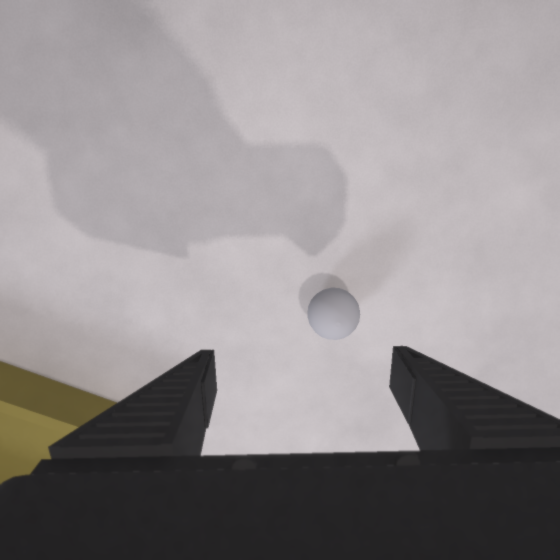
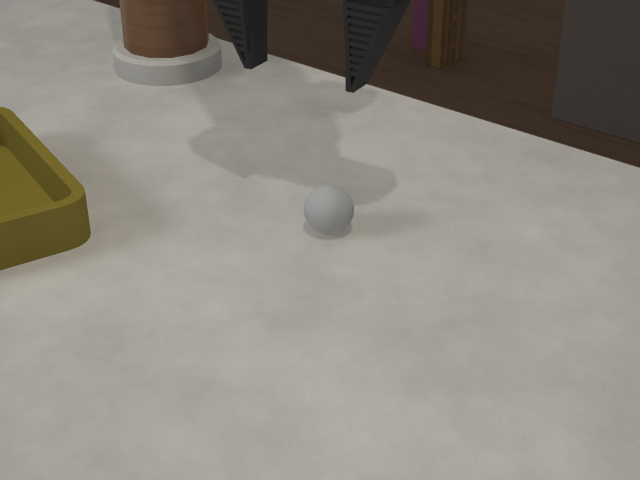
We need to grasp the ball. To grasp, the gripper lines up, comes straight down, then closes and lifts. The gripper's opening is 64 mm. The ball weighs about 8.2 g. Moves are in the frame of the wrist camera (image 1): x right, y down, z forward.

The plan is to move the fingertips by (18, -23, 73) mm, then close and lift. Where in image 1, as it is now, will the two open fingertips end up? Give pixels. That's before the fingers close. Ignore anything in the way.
(271, 298) and (384, 296)

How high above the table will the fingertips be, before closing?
15 mm

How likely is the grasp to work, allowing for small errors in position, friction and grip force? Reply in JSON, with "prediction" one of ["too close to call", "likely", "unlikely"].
{"prediction": "likely"}
